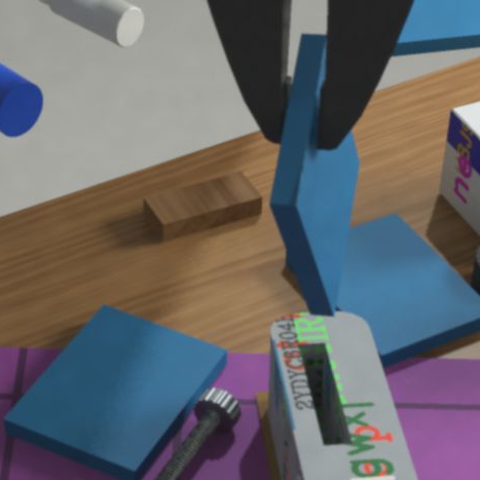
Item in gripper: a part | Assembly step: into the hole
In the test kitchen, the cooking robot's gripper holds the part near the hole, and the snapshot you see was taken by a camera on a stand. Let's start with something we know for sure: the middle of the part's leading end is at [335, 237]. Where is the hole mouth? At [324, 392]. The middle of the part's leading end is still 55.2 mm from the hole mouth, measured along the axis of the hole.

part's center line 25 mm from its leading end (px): [322, 193]
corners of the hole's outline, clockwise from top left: [298, 344], [324, 342], [352, 443], [323, 445]
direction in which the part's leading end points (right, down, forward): [0.17, 0.38, 0.91]
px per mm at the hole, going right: 3.4
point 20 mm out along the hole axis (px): [327, 337]
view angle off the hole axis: 52.3 degrees
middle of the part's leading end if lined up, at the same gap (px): [334, 233]
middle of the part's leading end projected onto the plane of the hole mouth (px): [325, 396]
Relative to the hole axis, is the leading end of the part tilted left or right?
right
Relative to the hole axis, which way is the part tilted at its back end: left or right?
left
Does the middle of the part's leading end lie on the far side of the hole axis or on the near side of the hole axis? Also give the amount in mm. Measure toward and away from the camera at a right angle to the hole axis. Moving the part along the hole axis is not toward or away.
2.2 mm to the near side
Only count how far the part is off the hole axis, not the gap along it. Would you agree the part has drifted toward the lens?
Yes
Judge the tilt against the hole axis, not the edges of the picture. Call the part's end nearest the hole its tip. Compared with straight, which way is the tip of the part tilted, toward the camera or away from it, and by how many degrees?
Away from the camera, 30.8°
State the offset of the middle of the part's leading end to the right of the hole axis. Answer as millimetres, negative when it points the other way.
0.5
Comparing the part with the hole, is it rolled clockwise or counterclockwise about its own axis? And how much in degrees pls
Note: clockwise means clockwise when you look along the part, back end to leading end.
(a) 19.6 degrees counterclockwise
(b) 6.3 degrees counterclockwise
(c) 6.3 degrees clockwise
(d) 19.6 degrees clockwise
d
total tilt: 32.2 degrees
